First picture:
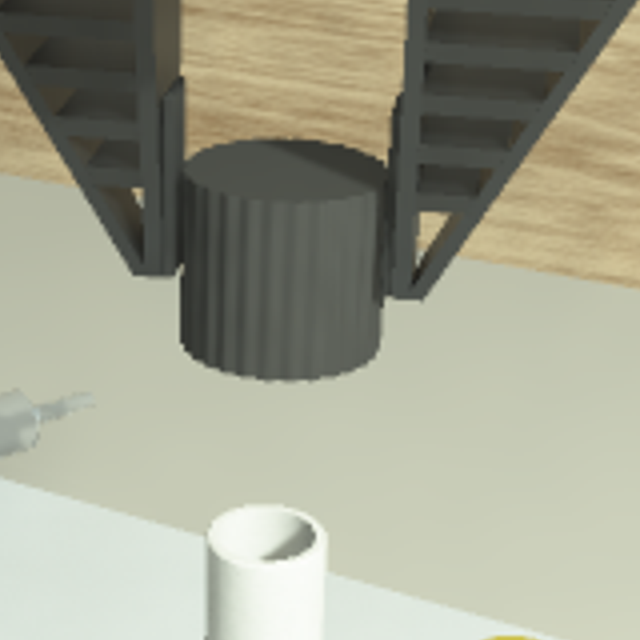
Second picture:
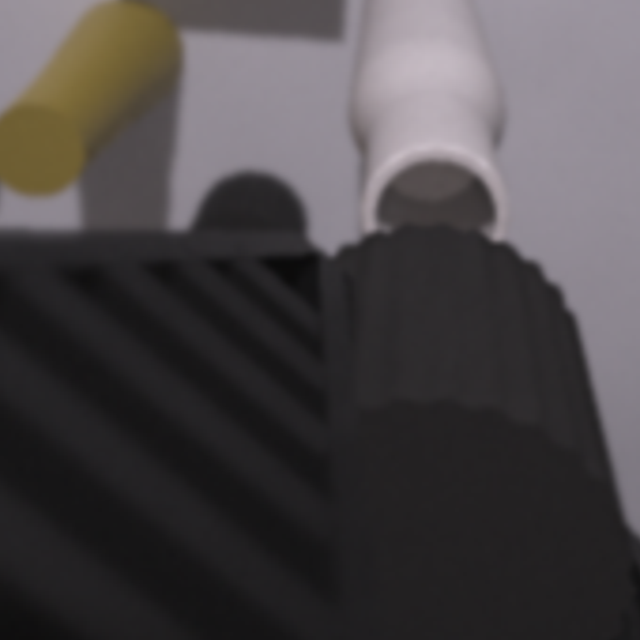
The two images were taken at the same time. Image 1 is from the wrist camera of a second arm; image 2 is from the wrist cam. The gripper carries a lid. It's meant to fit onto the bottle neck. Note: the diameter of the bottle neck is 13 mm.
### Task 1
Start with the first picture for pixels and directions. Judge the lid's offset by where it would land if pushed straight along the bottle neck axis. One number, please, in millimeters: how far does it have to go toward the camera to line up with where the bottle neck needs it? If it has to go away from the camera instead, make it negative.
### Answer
+1 mm

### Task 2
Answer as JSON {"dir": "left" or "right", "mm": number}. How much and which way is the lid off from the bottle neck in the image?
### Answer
{"dir": "right", "mm": 1}

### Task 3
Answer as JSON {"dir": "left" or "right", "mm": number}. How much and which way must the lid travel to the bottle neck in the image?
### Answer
{"dir": "left", "mm": 1}

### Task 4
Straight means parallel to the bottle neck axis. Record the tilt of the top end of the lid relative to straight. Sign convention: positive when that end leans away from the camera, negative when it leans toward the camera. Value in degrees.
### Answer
3°

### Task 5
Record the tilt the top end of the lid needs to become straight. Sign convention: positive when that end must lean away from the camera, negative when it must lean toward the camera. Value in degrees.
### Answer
-3°

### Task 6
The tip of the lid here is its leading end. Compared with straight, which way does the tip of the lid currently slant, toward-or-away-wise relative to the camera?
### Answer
Toward the camera
